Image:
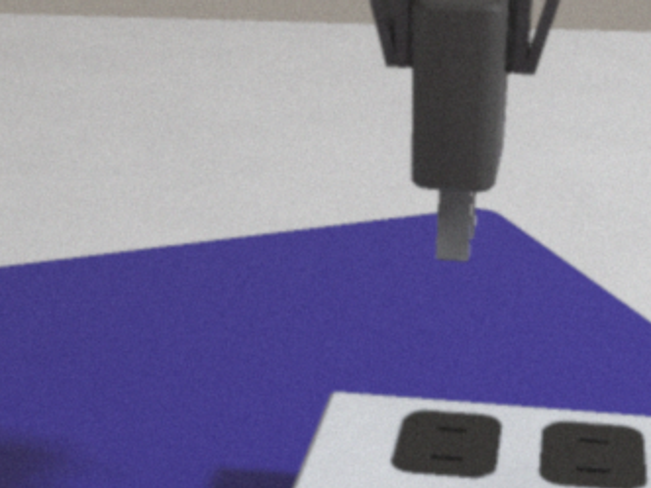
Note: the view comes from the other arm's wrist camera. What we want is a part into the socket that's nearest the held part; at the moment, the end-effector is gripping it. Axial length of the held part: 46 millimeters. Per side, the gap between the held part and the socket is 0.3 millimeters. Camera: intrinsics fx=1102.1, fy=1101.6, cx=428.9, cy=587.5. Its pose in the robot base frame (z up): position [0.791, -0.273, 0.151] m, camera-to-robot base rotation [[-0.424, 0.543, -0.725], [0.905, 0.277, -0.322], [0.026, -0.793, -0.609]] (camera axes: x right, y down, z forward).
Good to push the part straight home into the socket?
Yes. It's lined up and straight, so guide it straight in.
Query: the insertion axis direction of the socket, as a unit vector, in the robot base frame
[0.00, 0.00, -1.00]
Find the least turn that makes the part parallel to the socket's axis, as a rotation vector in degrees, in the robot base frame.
[0, 0, 0]
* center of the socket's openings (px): (447, 442)
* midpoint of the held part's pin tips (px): (455, 248)
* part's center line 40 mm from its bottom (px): (464, 27)
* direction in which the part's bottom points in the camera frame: [-0.03, 0.79, 0.61]
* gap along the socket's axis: 44.3 mm
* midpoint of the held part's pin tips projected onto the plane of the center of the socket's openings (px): (447, 442)
